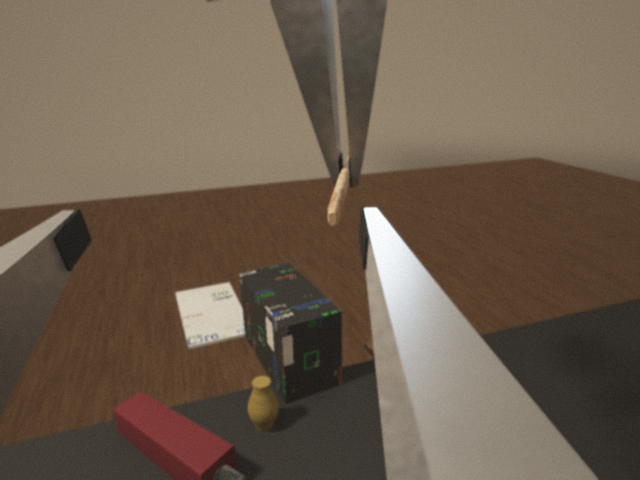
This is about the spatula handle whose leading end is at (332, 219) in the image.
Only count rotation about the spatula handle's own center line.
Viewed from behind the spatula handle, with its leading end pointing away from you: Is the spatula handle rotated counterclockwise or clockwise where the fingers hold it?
Counterclockwise

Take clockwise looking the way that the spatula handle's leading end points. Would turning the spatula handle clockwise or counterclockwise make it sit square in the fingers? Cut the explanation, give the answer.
Clockwise
